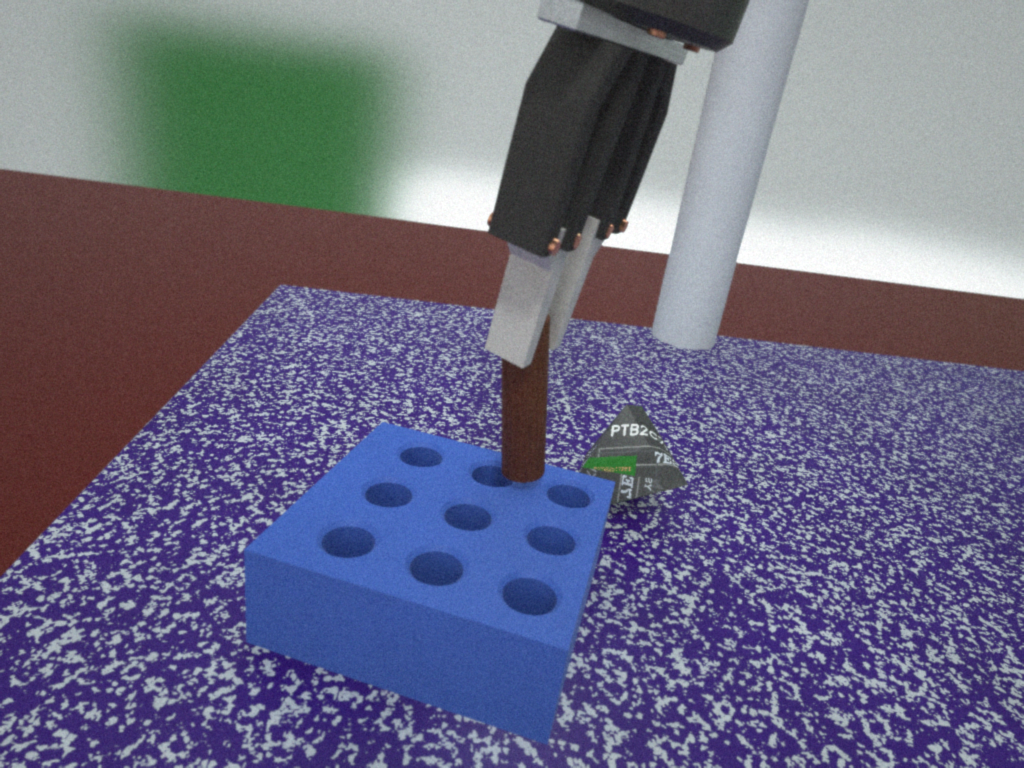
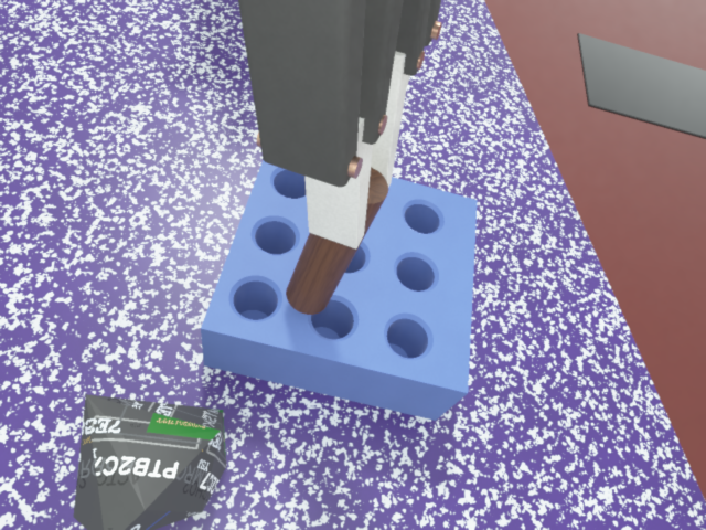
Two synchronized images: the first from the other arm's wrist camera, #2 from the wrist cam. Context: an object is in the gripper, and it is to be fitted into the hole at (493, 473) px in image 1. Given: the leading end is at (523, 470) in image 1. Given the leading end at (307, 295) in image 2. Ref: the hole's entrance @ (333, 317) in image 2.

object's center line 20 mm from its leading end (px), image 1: (523, 425)
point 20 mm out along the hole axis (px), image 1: (500, 428)
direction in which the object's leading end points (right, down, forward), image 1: [-0.01, 0.89, 0.46]
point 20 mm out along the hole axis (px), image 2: (342, 293)
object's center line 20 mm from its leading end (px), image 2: (321, 265)
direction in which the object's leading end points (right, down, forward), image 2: [-0.32, 0.57, 0.75]
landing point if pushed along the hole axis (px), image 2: (305, 303)
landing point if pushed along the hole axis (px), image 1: (520, 484)
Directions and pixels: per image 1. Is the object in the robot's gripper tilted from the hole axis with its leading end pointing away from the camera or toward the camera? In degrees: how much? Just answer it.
4 degrees away
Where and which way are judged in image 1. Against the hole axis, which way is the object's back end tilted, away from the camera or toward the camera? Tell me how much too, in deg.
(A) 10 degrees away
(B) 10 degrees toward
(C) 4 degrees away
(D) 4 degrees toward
D
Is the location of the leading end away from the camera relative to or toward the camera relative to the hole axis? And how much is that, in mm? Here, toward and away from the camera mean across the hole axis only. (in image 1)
5 mm toward
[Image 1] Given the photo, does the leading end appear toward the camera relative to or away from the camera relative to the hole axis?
toward
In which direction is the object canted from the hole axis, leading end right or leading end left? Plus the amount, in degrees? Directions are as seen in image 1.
7 degrees right
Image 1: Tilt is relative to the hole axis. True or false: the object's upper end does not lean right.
true
